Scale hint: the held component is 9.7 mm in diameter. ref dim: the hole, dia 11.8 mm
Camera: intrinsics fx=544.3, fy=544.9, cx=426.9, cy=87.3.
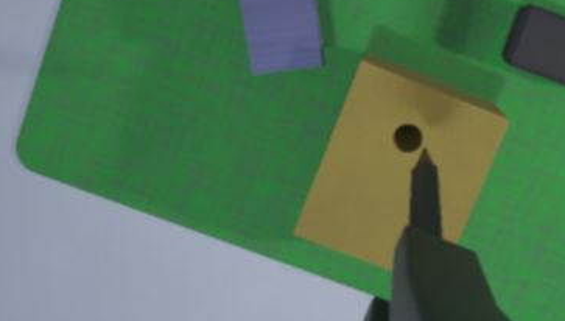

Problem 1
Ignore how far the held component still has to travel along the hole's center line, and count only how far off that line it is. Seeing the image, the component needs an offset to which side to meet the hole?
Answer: The left
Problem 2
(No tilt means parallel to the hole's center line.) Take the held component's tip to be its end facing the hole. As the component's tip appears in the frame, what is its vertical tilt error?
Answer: Tip tilted up
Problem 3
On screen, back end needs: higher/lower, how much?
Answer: Higher, 8°
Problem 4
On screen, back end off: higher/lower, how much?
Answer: Lower, 8°
